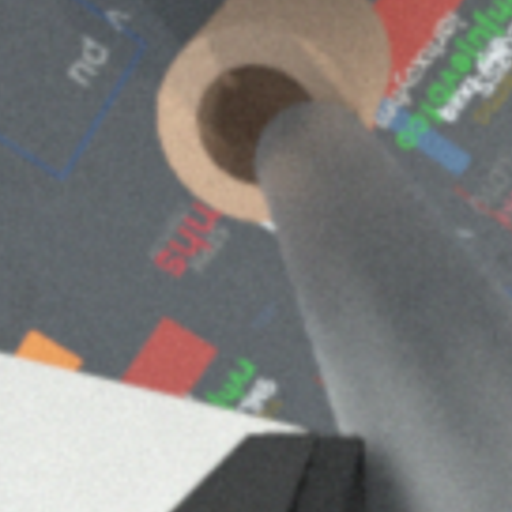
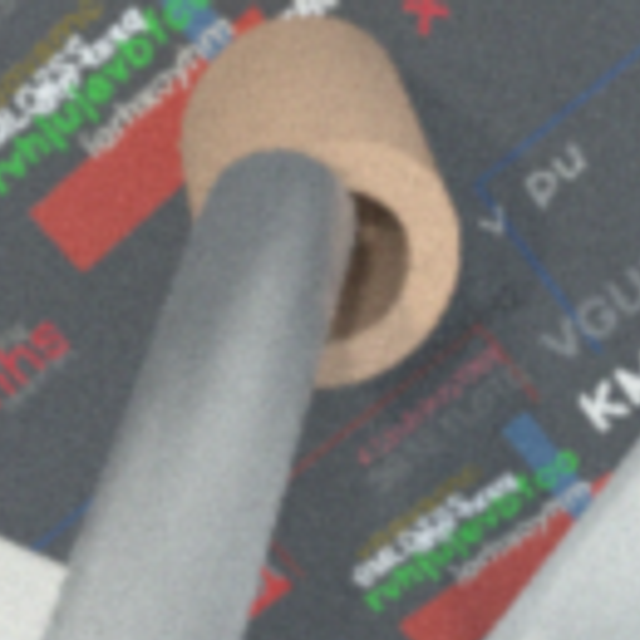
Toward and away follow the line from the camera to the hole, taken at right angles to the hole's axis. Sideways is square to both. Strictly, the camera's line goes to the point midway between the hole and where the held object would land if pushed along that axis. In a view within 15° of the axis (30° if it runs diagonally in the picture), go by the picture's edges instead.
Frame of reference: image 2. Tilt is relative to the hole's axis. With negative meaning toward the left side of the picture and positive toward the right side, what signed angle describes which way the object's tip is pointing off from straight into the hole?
+16°
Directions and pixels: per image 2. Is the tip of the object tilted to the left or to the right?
The tip is tilted to the right.
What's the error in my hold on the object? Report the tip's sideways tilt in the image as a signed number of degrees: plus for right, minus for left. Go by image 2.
16°
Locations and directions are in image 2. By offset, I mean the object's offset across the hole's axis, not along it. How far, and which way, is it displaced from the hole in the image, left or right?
3.7 mm left
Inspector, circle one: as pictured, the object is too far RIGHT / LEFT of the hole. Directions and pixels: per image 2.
Left
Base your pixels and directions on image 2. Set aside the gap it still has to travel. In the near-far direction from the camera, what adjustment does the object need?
Move it farther from the camera.
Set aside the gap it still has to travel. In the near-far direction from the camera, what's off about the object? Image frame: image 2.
It's too near the camera.
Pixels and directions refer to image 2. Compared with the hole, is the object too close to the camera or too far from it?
Too close
